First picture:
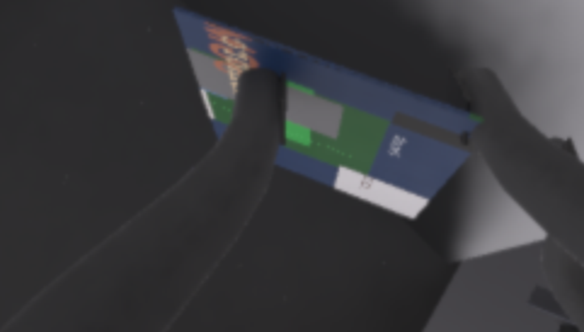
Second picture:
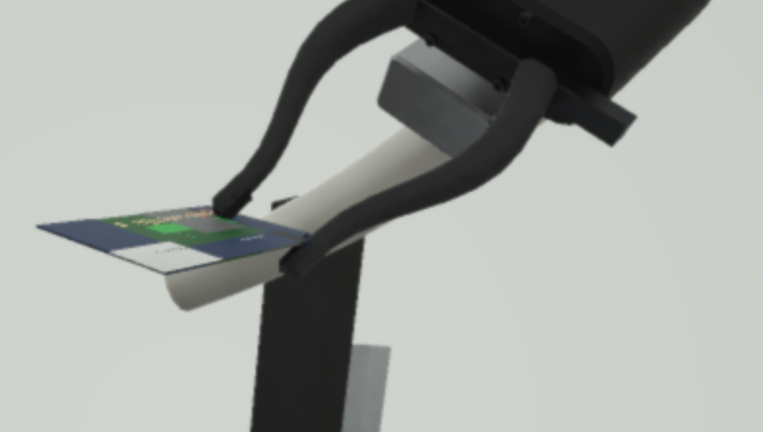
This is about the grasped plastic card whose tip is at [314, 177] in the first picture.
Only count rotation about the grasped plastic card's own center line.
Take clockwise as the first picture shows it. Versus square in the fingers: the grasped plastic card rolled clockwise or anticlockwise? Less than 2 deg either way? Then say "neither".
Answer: clockwise
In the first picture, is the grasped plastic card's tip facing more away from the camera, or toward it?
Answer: away
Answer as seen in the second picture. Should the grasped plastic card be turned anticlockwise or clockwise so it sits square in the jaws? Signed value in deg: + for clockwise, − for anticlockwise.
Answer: 21.1
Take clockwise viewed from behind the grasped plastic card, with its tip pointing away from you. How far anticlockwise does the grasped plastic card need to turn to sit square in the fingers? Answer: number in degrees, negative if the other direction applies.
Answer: 21.1
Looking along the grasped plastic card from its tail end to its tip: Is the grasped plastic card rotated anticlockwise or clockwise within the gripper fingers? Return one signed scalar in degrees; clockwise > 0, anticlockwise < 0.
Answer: 21.1
